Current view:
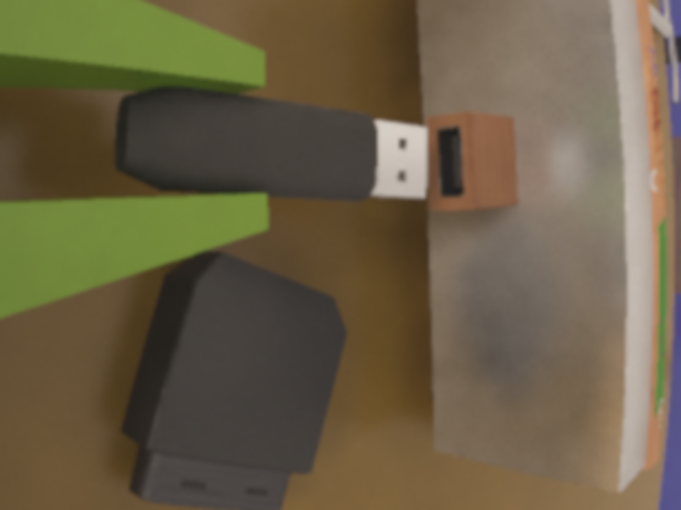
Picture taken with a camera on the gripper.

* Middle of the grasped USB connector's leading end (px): (418, 163)
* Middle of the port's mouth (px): (450, 161)
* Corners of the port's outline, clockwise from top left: (437, 129), (459, 126), (463, 195), (441, 196)
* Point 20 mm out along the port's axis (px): (378, 161)
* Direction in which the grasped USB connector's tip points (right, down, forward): [0.78, 0.06, 0.62]
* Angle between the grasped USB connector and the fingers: 9°
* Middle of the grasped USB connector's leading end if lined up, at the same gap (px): (414, 161)
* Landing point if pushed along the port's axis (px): (454, 163)
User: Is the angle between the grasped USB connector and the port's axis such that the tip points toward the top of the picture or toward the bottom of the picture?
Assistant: Down
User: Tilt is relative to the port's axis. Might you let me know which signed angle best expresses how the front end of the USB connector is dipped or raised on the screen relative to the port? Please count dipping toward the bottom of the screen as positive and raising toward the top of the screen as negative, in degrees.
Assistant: +4°
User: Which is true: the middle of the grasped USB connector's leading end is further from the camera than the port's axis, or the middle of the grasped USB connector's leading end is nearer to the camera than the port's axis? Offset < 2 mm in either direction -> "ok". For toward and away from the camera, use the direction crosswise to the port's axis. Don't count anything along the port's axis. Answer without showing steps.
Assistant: ok
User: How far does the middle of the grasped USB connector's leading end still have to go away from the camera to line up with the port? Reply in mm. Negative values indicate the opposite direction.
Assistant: 0.9
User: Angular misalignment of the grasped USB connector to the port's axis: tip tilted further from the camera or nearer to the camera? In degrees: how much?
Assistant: Nearer, 8°
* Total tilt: 9°
